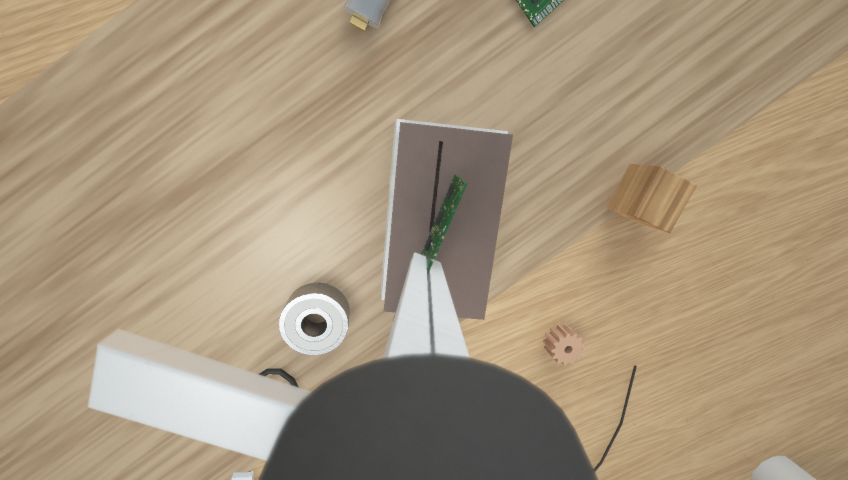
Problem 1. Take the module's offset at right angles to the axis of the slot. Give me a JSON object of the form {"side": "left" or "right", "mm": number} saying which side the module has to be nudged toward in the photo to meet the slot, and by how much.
{"side": "right", "mm": 4.4}
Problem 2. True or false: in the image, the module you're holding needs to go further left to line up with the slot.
False
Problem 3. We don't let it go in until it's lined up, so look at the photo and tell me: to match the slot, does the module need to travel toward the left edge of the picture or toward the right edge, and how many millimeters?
Toward the right edge, 4.4 mm
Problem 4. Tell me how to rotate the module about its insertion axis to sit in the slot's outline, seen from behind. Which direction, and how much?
Counterclockwise, 16.4 degrees
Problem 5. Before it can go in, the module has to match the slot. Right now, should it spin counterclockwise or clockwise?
counterclockwise
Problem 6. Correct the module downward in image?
No
